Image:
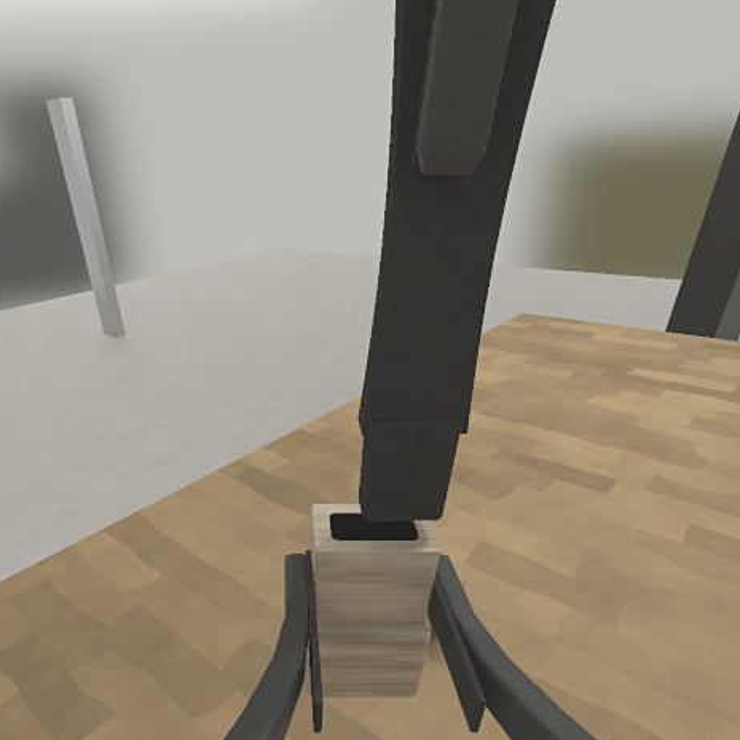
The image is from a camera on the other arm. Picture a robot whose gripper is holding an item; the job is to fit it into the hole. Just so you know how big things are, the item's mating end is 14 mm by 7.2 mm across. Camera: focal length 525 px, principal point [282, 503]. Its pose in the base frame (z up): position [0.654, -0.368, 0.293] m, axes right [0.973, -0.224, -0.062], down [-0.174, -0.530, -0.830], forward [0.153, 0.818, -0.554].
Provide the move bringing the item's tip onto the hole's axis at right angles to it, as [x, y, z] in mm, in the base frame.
[-4.2, 1.0, 0.3]
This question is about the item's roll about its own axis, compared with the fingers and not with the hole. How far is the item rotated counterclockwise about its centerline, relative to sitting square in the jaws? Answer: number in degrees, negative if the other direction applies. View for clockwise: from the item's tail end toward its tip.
0
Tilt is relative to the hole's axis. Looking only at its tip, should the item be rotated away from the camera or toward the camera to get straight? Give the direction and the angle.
Toward the camera, 4°
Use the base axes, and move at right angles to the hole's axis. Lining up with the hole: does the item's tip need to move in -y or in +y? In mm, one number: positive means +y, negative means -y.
+1.0
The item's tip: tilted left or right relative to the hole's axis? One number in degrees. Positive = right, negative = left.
0
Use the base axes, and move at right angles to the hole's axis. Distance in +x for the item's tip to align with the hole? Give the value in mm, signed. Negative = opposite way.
-4.2
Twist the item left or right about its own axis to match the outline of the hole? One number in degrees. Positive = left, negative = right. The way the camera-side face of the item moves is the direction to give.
0
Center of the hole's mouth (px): [372, 526]
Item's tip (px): [398, 509]
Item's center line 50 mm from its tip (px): [446, 185]
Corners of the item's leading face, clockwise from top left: [359, 498], [432, 497], [440, 520], [363, 521]
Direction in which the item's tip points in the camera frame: [0.02, 0.79, 0.61]
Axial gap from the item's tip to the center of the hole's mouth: 3.8 mm
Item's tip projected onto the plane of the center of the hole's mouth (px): [396, 526]
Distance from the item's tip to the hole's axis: 4.3 mm
